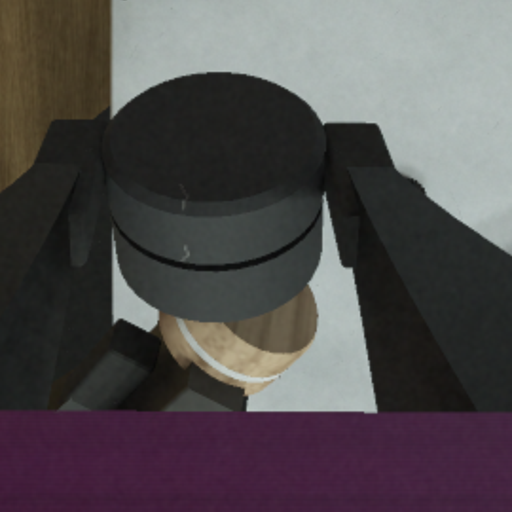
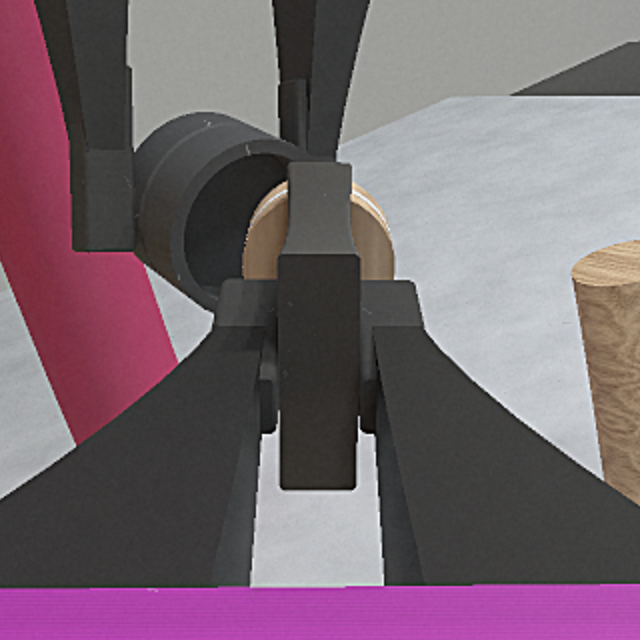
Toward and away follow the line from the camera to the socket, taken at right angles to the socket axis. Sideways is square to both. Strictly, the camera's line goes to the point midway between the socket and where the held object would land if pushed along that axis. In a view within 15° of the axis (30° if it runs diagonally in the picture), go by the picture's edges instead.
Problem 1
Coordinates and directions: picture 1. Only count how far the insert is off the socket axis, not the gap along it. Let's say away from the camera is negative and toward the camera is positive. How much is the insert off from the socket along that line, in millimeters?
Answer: +1 mm
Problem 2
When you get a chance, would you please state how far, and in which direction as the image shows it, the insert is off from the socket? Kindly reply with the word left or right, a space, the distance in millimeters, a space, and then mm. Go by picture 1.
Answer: right 7 mm
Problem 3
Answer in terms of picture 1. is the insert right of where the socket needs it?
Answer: yes
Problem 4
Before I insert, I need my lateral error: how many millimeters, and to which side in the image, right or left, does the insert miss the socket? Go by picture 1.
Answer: 7 mm, right
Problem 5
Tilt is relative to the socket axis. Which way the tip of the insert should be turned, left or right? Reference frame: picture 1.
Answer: It should be turned to the left.
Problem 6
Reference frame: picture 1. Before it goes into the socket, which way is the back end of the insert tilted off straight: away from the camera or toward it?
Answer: The back end is tilted 4° away from the camera.
